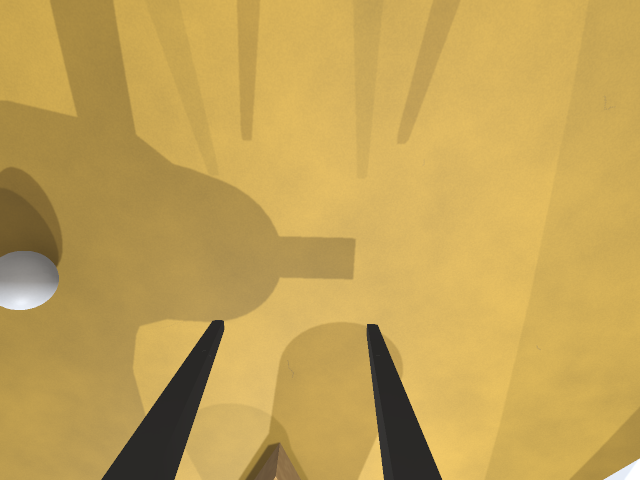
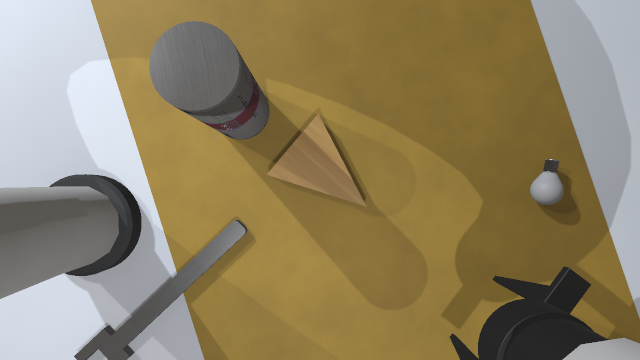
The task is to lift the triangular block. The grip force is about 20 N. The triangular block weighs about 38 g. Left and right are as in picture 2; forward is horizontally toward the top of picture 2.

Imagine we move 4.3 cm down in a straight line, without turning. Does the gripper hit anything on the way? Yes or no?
Yes
